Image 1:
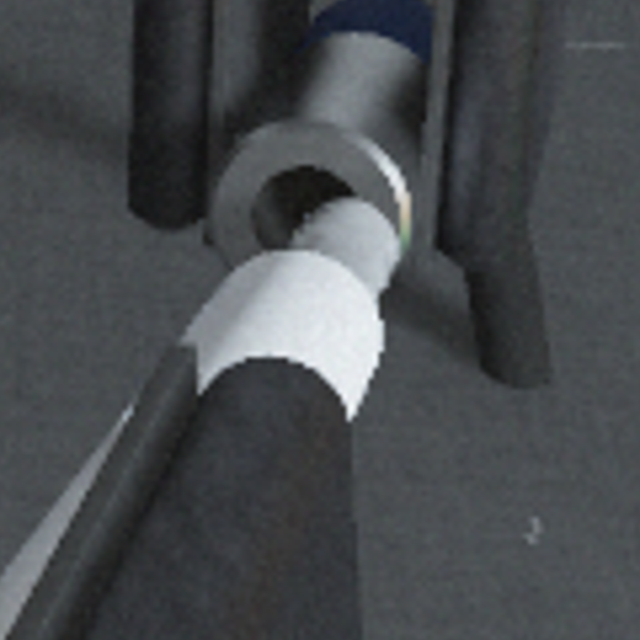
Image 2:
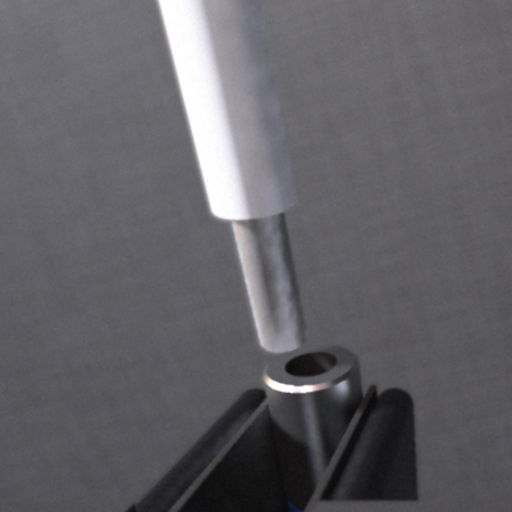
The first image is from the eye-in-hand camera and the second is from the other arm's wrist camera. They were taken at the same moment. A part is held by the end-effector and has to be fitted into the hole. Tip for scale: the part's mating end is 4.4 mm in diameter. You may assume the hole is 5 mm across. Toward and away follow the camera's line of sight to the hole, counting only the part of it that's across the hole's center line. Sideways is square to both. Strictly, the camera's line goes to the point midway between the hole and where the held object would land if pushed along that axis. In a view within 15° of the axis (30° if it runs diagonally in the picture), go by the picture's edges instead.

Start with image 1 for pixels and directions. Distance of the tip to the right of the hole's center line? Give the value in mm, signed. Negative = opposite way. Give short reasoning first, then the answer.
Tip at (348, 246), hole at (307, 219)
Gap along the axis ≈ 2.6 mm
Pushed straight in, it lands at (356, 228)
Its miss has a component of 48.3 px to the right
Scale that way ≈ 22.47 px/mm
Offset = 48.3 / 22.47 = 2.1 mm
Final answer: 2.1

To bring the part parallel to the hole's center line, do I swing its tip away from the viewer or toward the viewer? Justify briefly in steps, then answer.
Tip at (348, 246)
10 mm back along its center line: (311, 307)
If it were straight, that would be at (310, 328)
The difference has a component of 19.3 px toward the viewer
At about 22.84 px/mm, that's 19.3 / 22.84 = 0.8 mm
Its back end leans asin(0.8 / 10) = 5° that way, so its tip points away from the viewer
Final answer: toward

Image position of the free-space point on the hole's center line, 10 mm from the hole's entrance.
(267, 296)

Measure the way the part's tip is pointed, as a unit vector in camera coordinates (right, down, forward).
[-0.02, -0.21, 0.98]

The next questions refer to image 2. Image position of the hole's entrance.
(311, 364)

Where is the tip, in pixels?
(284, 340)

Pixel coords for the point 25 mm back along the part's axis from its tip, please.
(226, 71)

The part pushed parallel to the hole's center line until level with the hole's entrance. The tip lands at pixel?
(288, 363)

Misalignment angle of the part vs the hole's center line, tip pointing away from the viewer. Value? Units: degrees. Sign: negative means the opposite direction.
5

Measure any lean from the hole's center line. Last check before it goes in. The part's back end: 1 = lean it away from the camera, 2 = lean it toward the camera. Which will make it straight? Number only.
1

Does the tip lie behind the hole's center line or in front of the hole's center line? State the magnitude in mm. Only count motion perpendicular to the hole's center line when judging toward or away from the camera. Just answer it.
behind, 0.9 mm

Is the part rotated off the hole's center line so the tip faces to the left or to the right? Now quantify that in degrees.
right, 1°

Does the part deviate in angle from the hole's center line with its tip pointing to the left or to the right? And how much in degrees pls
right, 1°
